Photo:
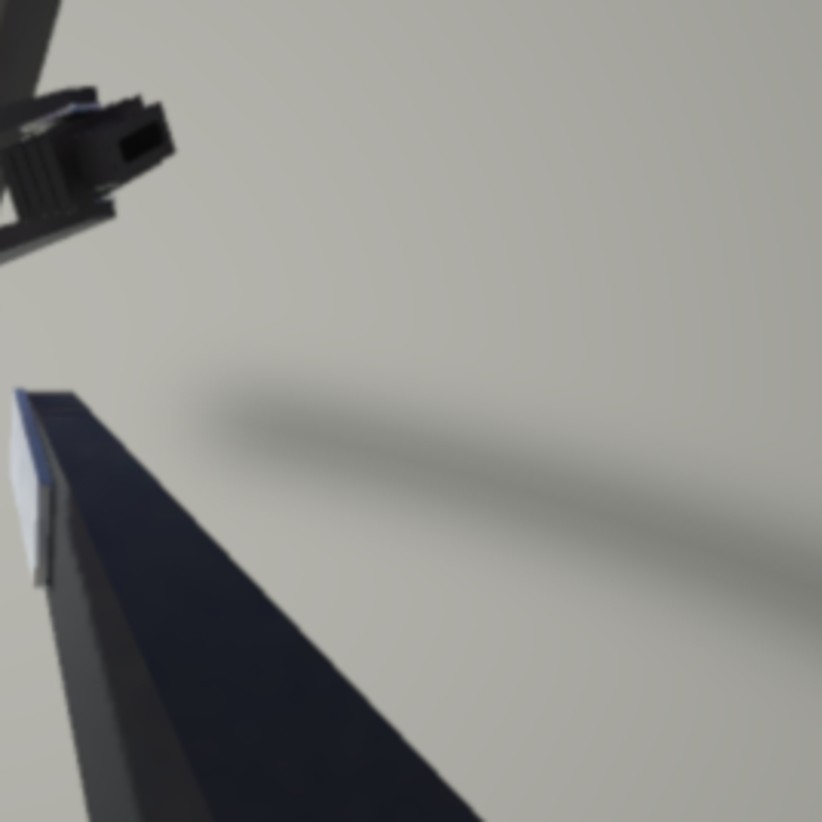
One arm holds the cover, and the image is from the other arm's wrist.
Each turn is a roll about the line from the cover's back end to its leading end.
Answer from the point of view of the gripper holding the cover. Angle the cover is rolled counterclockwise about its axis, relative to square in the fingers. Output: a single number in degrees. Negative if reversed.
-15
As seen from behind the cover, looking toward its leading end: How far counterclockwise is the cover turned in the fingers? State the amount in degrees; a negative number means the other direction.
-15
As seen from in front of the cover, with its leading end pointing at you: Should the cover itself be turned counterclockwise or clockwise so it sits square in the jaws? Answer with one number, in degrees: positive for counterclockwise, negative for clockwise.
-15
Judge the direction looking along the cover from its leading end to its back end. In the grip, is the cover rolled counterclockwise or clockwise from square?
counterclockwise
